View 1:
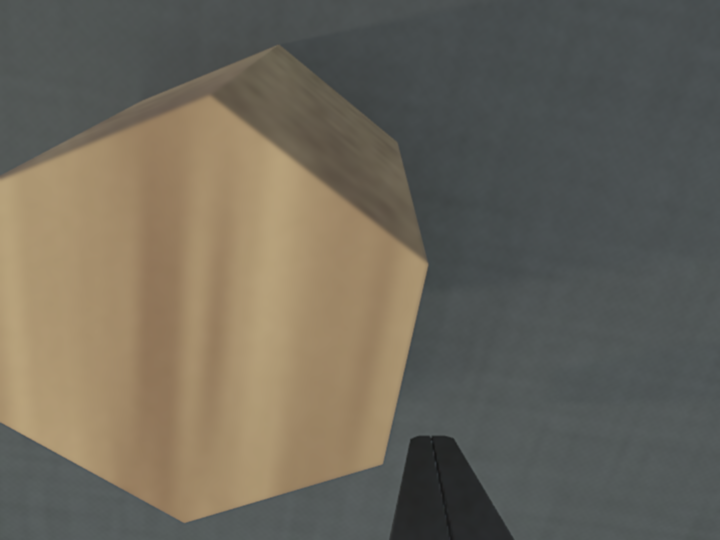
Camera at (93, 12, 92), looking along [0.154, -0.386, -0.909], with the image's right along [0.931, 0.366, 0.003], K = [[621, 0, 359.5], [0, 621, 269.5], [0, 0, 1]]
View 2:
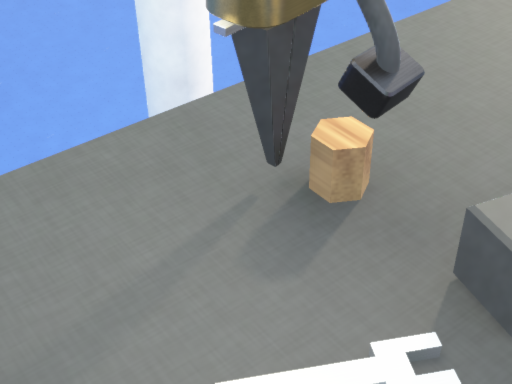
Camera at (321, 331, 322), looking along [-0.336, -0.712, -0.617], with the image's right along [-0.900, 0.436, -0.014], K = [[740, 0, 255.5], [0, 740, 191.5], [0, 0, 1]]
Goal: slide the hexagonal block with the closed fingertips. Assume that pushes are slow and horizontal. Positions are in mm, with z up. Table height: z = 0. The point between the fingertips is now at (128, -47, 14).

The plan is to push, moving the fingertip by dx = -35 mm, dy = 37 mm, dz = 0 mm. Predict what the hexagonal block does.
It slides, and turns counterclockwise by about 30° (seen from above).

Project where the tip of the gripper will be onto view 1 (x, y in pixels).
(300, 164)

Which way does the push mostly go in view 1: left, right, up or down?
up

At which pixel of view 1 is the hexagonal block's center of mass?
(238, 247)

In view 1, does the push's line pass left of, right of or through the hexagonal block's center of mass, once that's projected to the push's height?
Right of it

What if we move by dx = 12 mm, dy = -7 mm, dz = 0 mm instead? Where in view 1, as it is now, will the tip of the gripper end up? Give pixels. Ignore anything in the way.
(480, 501)

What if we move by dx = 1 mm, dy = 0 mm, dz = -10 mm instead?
(430, 413)
